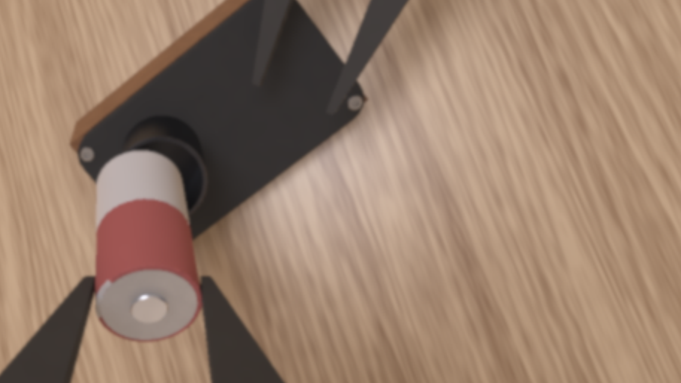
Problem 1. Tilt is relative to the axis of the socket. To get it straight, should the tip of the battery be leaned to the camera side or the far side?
Lean it 17° to the far side.
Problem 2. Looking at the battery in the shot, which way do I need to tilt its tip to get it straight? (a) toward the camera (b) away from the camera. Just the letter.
b
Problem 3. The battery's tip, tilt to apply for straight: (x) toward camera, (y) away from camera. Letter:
y
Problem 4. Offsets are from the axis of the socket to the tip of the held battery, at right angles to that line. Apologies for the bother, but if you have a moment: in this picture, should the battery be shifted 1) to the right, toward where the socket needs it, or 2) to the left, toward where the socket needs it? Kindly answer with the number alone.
1
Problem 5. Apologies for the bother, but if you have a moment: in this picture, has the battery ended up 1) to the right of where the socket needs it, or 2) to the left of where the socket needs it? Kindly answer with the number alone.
2
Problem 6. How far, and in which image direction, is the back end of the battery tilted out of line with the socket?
7° to the right
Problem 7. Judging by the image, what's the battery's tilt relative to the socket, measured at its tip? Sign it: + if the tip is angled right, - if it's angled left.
-7°
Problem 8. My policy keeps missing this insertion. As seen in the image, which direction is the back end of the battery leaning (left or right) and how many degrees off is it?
Right, 7 degrees
